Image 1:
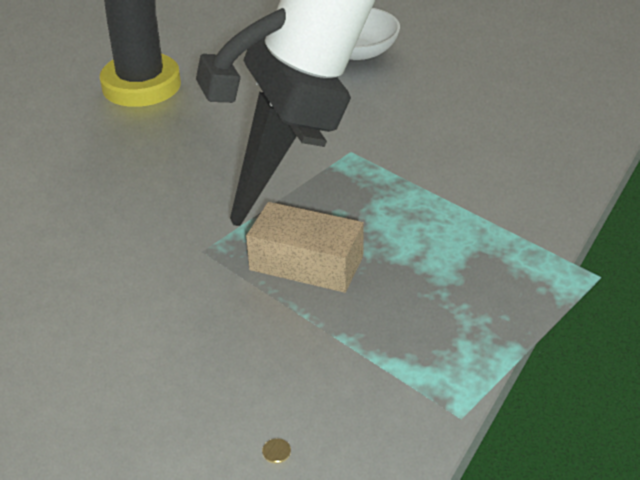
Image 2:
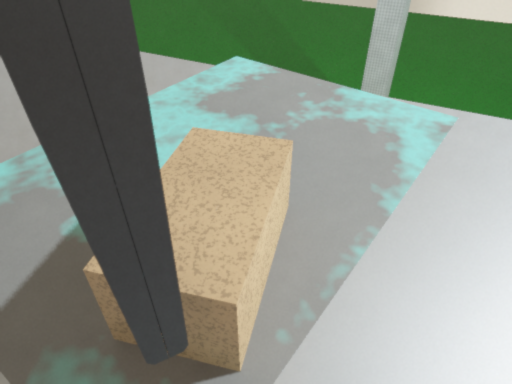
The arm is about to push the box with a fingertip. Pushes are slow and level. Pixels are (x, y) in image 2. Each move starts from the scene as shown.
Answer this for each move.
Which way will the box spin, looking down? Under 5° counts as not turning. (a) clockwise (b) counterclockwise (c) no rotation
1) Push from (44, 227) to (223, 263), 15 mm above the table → b
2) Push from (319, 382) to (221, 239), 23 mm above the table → a
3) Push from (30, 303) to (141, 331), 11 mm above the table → b
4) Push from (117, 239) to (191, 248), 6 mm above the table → c
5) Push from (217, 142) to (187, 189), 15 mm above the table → b
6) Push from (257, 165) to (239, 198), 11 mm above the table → c
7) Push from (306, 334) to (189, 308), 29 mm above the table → a
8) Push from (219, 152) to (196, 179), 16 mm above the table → b
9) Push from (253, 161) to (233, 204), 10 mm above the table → c
